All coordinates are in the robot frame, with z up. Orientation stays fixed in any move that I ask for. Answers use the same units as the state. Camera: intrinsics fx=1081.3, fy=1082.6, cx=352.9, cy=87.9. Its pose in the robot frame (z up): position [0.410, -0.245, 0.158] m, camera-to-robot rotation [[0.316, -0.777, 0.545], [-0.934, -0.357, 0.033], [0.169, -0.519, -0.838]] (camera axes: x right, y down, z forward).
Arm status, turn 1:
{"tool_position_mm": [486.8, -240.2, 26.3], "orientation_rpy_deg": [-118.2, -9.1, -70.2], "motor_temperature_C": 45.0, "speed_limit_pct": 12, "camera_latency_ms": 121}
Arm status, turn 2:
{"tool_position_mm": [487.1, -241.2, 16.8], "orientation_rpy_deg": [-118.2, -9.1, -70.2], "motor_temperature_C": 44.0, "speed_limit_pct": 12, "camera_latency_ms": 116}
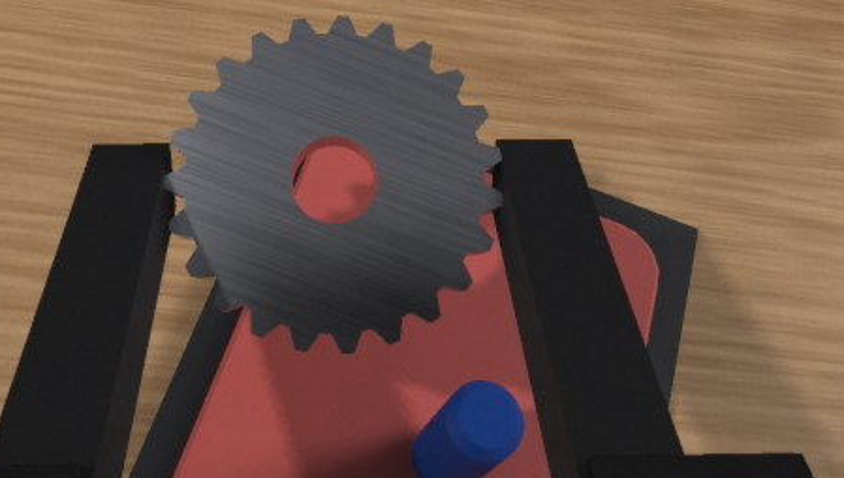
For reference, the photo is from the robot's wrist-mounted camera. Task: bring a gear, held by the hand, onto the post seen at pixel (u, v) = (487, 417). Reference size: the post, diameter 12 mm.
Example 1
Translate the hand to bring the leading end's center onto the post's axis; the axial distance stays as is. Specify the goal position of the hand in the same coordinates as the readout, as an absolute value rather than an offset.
[467.2, -274.3, 16.8]
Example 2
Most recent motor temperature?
44.0 C
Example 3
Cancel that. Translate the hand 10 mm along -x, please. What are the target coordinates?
[477.1, -241.2, 16.8]
